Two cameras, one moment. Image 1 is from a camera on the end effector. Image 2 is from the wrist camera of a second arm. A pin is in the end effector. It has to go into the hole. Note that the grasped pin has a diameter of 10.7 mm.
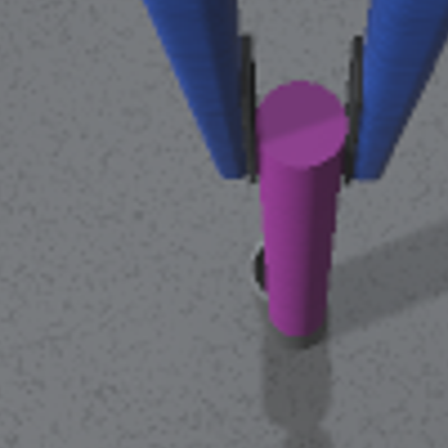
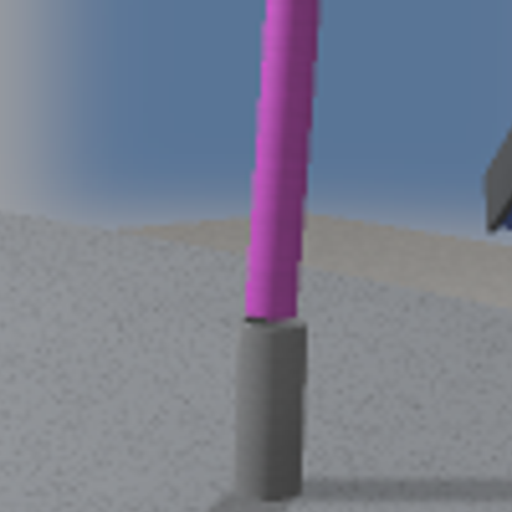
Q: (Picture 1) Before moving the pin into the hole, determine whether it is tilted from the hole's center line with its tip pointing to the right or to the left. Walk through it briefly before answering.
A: Tip at [297, 309]
50 mm back along its center line: [299, 220]
If it were straight, that would be at [281, 218]
The difference has a component of 17.0 px to the right
At about 6.91 px/mm, that's 17.0 / 6.91 = 2.5 mm
Its top leans asin(2.5 / 50) = 3° that way, so its tip points to the left
=> left

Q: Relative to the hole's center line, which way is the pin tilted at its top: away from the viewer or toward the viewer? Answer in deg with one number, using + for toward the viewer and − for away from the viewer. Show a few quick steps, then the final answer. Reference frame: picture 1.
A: If it were straight, the pin would be seen about 15° from end-on
It's seen about 15° from end-on
Its top leans 15 - 15 = 0°
=> 0

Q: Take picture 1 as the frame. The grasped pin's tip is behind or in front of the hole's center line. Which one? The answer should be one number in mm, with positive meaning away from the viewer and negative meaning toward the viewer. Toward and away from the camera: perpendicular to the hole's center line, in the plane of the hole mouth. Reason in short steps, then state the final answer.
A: Picture 1: tip at [297, 309], hole at [285, 267]
Picture 2: tip at [270, 313], hole at [272, 320]
Let g be the gap along the axis, d the offset away from picture 1's camera, and s the offset to the right in picture 1
s ≈ 0.8 mm
In picture 1 it looks -8.0 mm out along the axis: 0.3 g + 0.95 d - 0.01 s = -8.0
In picture 2 it looks 1.4 mm out along the axis: 0.98 g + 0.2 d - 0.03 s = 1.4
Solving: g = 3.4 mm, d = -9.5 mm
=> -9.5
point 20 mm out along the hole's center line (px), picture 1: [279, 233]
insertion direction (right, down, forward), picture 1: [0.03, 0.18, 0.98]
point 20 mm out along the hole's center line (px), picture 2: [275, 228]
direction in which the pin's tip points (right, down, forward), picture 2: [-0.06, 0.94, 0.33]
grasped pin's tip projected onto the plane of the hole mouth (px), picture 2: [270, 329]
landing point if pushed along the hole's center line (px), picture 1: [298, 313]
